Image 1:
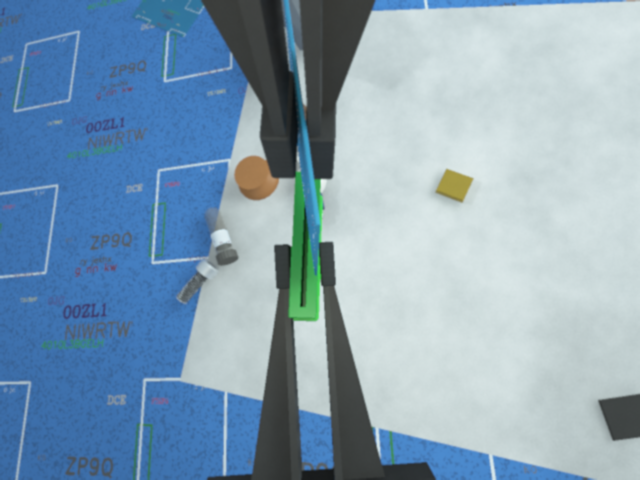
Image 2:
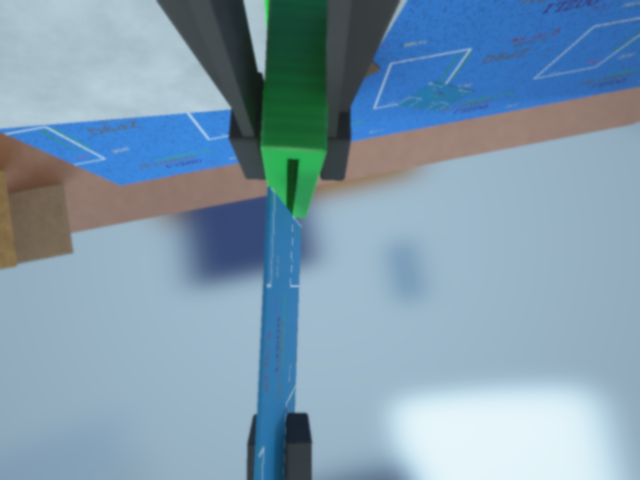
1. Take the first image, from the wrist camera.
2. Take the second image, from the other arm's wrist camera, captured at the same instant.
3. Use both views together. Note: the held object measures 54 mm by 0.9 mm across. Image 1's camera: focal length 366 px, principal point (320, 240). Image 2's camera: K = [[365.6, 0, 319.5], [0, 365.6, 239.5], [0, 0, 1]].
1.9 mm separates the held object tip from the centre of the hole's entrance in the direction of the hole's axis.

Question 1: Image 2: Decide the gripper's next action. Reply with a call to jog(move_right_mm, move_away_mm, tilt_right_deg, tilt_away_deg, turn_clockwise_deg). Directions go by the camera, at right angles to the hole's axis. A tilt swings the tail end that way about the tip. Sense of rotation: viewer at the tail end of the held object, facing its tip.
jog(0.5, -11.9, 0, 0, 10)
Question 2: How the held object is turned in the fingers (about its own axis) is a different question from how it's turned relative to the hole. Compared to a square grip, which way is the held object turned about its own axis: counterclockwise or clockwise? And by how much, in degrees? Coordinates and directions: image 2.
counterclockwise, 10 degrees
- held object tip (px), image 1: (307, 214)
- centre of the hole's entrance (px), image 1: (305, 241)
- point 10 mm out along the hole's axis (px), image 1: (304, 236)
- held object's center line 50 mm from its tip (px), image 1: (304, 168)
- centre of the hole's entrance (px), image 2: (291, 194)
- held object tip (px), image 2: (288, 211)
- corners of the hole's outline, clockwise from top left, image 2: (287, 158), (299, 159), (293, 215), (286, 214)
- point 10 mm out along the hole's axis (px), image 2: (289, 232)
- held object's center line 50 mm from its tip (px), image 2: (281, 387)
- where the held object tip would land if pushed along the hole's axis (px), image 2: (288, 204)
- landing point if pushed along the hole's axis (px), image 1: (307, 215)
